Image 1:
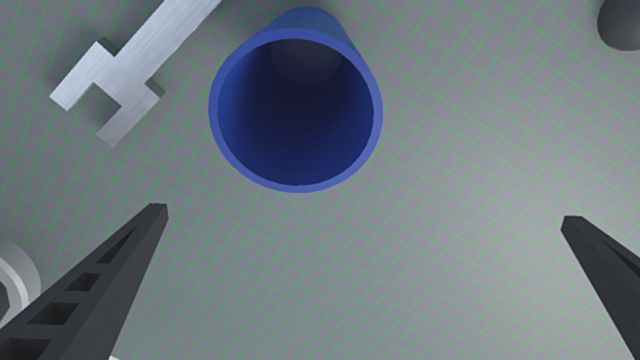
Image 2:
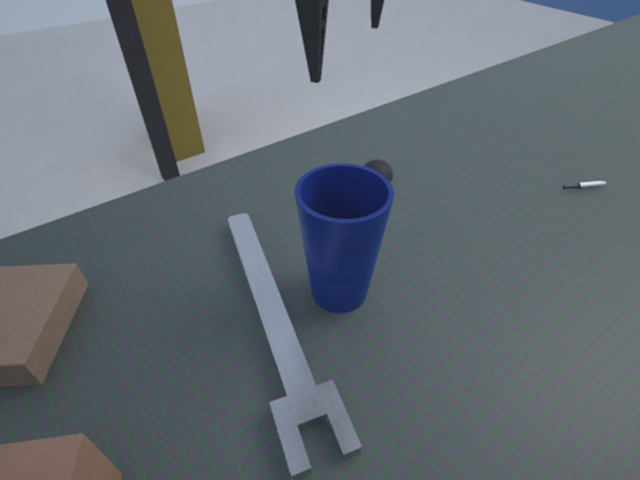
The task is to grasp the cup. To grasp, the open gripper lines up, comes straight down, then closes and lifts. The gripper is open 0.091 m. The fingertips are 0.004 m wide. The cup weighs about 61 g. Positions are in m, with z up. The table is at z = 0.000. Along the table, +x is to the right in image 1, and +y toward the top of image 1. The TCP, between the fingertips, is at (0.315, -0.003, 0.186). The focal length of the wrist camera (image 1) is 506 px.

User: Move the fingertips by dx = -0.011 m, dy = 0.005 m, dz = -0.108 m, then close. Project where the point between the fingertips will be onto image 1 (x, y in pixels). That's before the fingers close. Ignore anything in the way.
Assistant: (322, 66)

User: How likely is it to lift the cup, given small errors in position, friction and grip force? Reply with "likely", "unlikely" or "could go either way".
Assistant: could go either way

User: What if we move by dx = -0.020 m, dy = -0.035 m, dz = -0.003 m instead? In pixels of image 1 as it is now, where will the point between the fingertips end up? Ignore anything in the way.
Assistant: (283, 322)

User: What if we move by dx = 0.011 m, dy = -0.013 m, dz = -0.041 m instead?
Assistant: (388, 182)

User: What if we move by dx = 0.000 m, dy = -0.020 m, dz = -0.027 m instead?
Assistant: (356, 225)

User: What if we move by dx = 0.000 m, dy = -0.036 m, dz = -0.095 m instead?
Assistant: (347, 168)

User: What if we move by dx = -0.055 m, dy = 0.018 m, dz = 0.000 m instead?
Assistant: (112, 145)

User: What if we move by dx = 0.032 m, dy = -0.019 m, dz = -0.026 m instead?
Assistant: (466, 224)

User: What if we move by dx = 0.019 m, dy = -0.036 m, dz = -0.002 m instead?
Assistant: (428, 325)

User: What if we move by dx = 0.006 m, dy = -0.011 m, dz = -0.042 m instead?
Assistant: (374, 172)
